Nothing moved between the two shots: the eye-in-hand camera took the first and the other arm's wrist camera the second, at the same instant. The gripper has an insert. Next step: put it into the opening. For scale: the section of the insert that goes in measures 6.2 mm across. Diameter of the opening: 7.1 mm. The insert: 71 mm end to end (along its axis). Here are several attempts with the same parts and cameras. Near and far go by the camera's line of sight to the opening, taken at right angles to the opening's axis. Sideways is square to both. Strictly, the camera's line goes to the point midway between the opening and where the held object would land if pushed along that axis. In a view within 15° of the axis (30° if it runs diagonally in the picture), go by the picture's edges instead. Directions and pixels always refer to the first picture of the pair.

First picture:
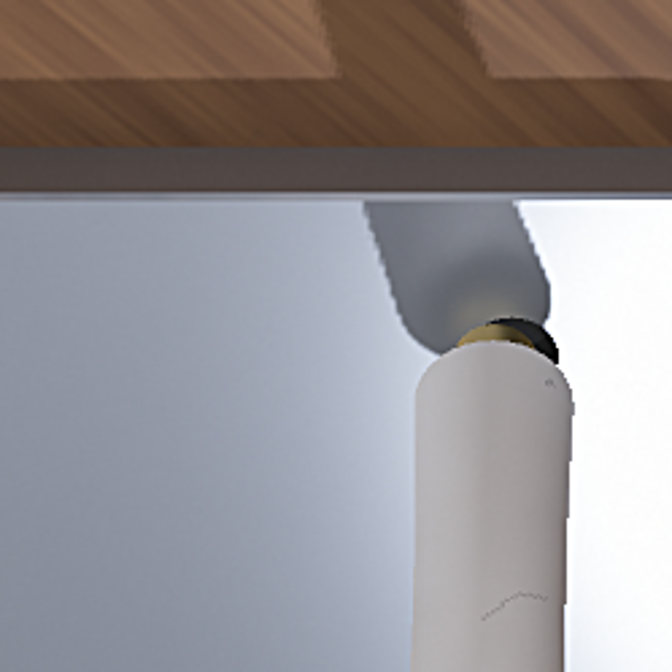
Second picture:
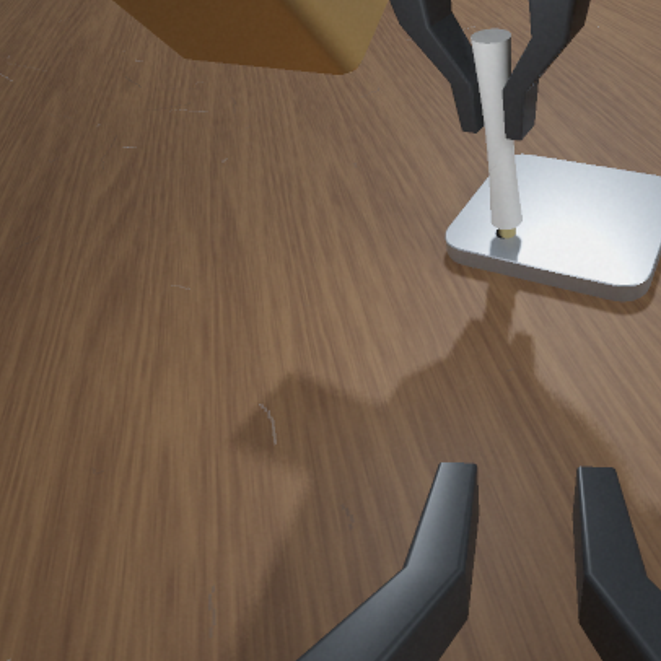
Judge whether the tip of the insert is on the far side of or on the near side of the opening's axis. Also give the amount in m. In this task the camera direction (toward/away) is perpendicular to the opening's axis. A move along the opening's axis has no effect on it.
Near side, 0.0001 m
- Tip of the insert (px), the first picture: (495, 356)

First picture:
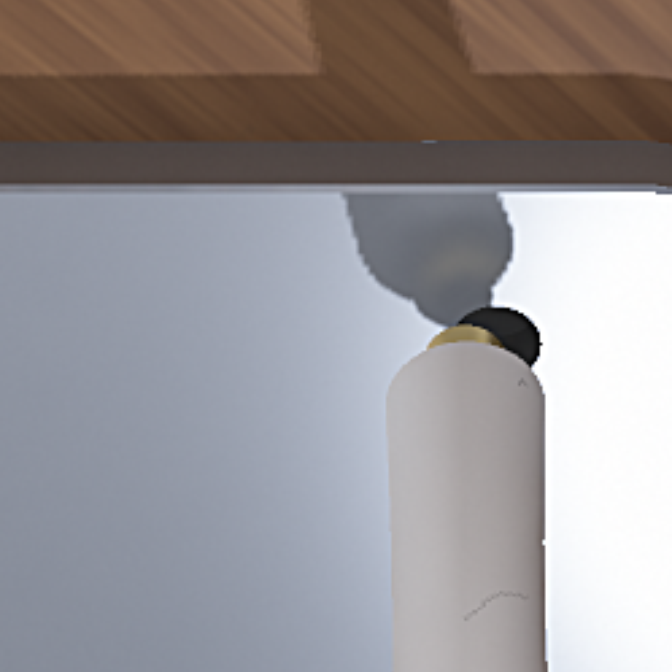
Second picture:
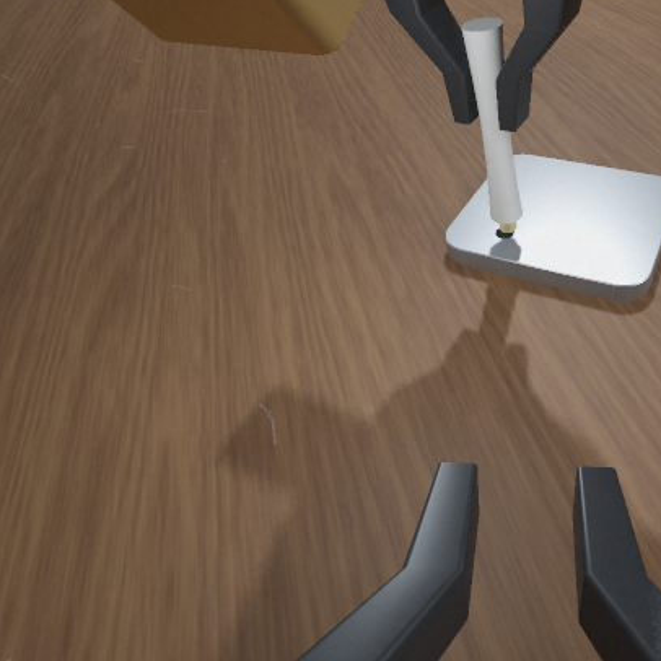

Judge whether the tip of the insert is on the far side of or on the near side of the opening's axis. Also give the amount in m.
Near side, 0.0013 m
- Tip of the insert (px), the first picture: (464, 357)

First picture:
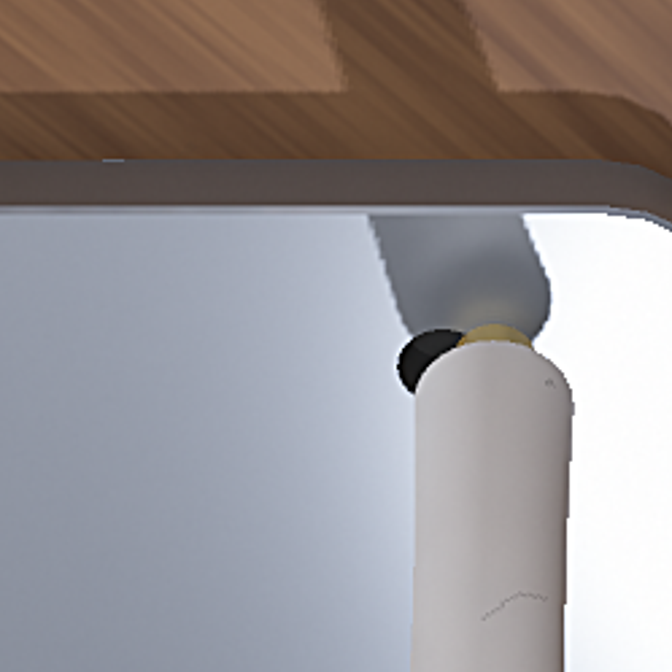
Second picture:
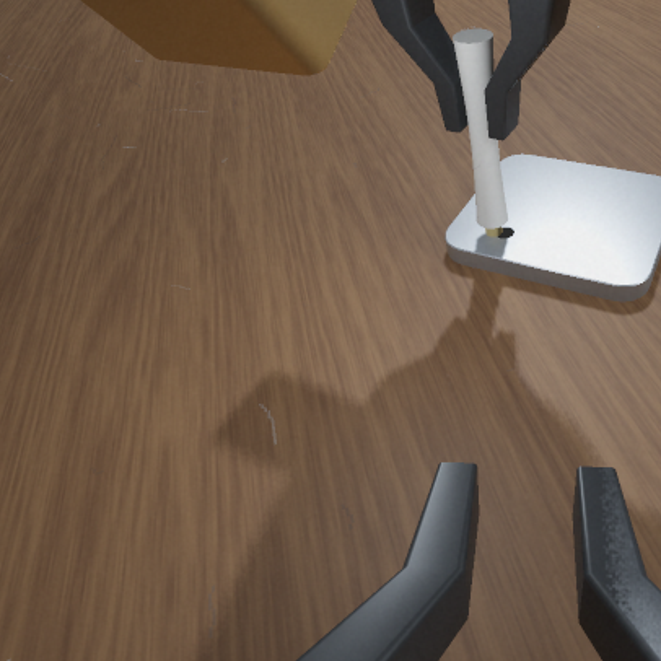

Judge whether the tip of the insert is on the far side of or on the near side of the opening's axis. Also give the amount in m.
Near side, 0.0014 m
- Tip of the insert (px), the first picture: (495, 356)

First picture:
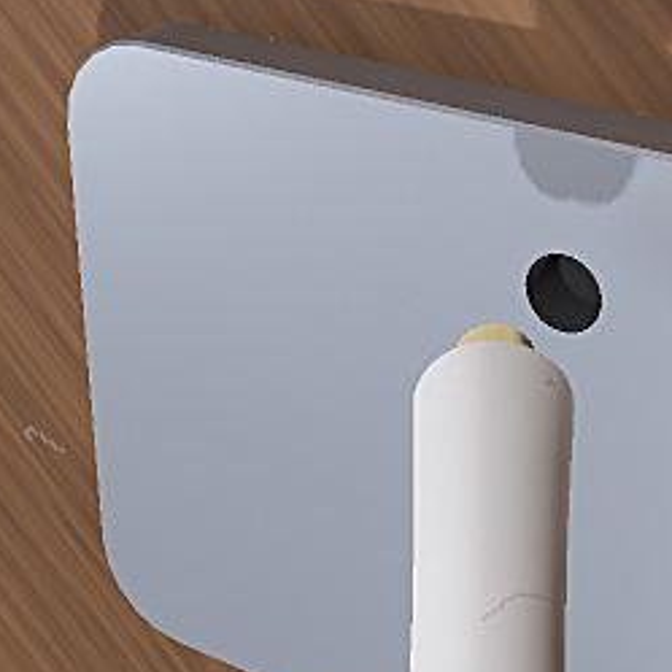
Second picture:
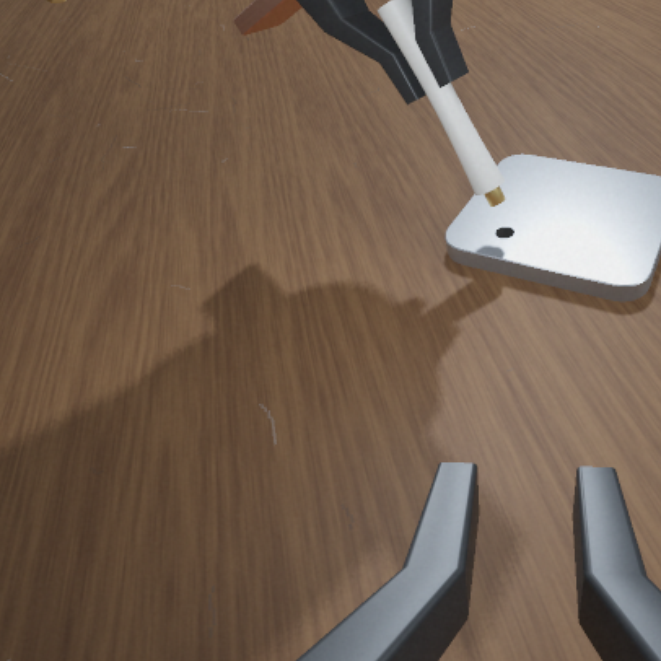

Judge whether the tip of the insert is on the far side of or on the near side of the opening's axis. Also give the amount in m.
Near side, 0.0013 m
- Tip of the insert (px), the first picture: (495, 356)

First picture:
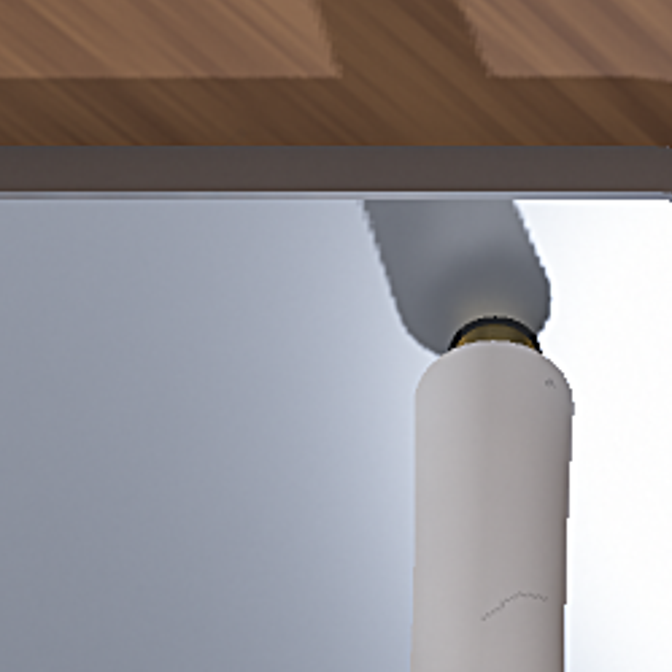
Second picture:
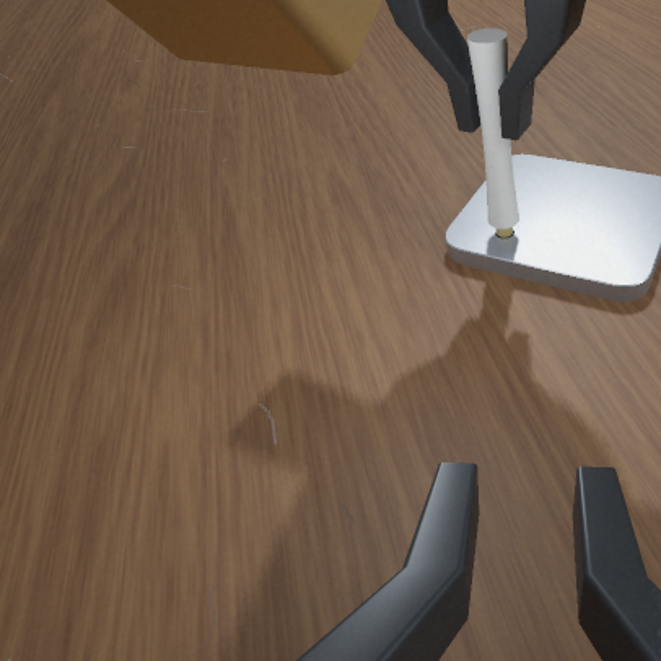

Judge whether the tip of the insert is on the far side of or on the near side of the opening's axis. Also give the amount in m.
0.0000 m
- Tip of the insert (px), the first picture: (495, 356)

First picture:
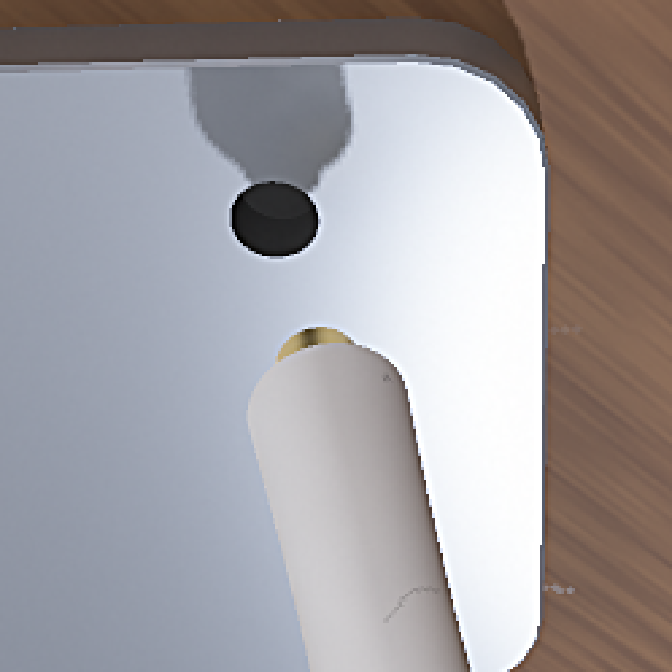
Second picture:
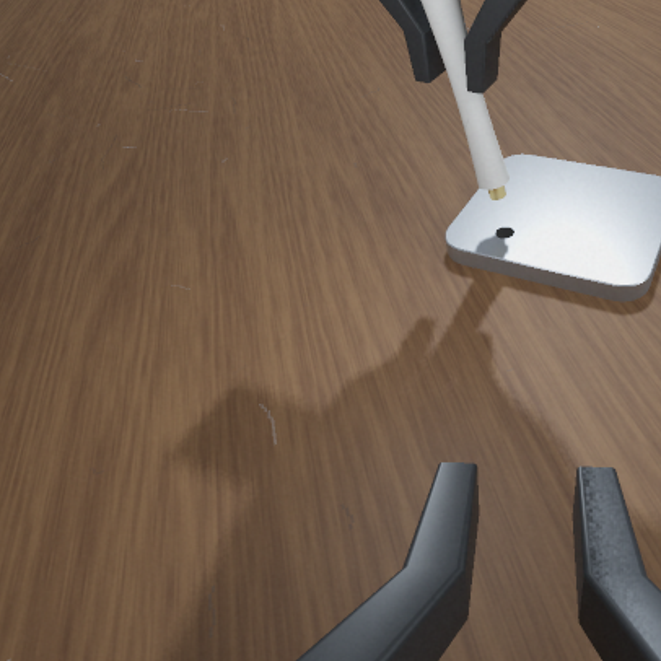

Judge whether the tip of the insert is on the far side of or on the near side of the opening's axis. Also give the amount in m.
Far side, 0.0042 m
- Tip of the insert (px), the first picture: (316, 359)
